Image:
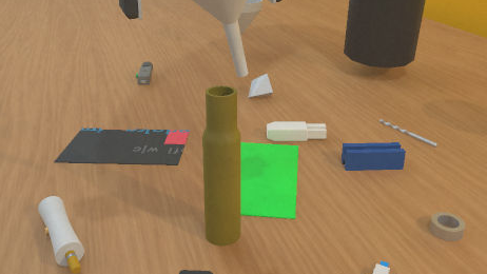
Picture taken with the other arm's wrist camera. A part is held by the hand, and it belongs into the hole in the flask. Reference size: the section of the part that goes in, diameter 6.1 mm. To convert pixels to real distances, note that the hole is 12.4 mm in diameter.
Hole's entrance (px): (221, 91)
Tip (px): (242, 74)
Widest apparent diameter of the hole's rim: 25 px
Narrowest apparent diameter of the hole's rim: 9 px
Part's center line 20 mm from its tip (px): (232, 31)
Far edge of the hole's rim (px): (221, 86)
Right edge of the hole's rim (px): (233, 91)
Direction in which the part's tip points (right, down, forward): [0.18, 0.85, 0.49]
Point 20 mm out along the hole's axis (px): (220, 51)
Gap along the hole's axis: 17.4 mm
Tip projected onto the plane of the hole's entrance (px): (242, 111)
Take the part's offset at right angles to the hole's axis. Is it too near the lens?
Yes
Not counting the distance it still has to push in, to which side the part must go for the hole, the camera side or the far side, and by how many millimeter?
To the far side, 25.0 mm.
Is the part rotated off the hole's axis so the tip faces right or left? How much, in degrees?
12° right
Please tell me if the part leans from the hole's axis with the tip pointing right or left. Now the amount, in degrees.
12° right
